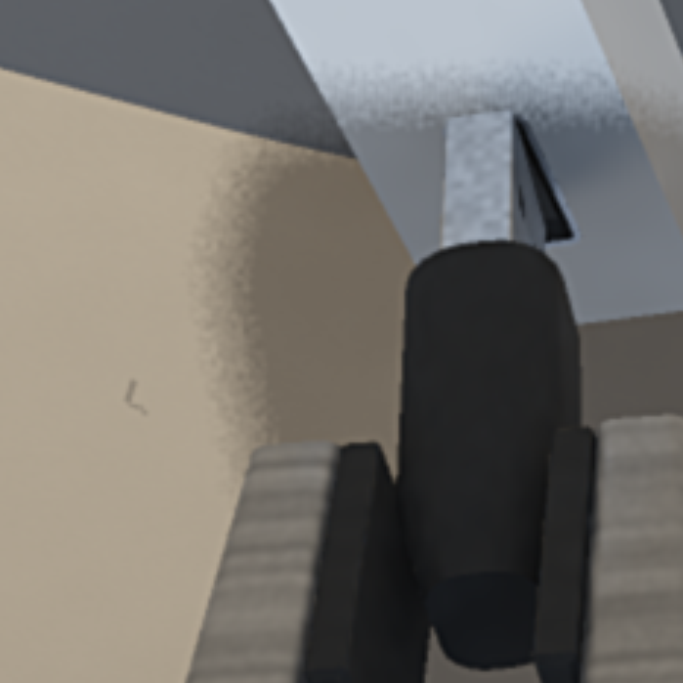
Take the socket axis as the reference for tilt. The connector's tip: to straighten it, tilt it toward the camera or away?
Toward, by 3.8°.
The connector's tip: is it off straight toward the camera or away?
Away, by 3.8°.
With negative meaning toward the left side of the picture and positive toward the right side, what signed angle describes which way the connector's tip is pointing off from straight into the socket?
-6.2°
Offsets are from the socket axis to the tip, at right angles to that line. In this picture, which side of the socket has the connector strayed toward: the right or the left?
It has strayed toward the left.
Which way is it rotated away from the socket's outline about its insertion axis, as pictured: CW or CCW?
CW
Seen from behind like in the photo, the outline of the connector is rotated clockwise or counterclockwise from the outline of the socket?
clockwise
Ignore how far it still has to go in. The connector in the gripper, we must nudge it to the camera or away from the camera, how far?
Away from the camera, 3.0 mm.
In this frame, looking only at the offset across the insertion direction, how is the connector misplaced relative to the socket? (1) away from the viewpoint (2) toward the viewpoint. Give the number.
2
